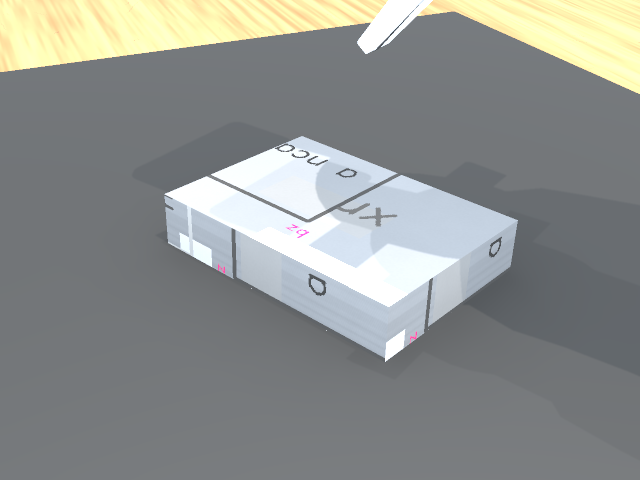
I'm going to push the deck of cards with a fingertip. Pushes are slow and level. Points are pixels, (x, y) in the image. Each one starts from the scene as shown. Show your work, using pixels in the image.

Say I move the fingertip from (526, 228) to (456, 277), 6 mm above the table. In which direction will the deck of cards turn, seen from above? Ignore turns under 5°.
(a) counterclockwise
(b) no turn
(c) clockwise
Center of mass: (337, 232)
Looking along the push, its line passes 43 mm left of the center of mass.
Pushing on the left turns it clockwise.
Answer: c

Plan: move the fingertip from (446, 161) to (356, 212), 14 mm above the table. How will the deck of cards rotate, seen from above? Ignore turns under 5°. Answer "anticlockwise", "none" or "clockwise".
Center of mass: (337, 232)
Looking along the push, its line passes 1 mm left of the center of mass.
That leaves almost no lever to turn it.
Answer: none

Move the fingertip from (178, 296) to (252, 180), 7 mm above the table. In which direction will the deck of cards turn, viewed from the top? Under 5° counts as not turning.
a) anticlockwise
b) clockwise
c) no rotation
Center of mass: (337, 232)
Looking along the push, its line passes 41 mm left of the center of mass.
Pushing on the left turns it clockwise.
Answer: b

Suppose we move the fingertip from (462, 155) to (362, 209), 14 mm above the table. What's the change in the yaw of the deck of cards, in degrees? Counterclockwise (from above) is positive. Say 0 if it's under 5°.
Center of mass: (337, 232)
The line of the push goes through the center of mass.
That leaves almost no lever to turn it.
Answer: 0
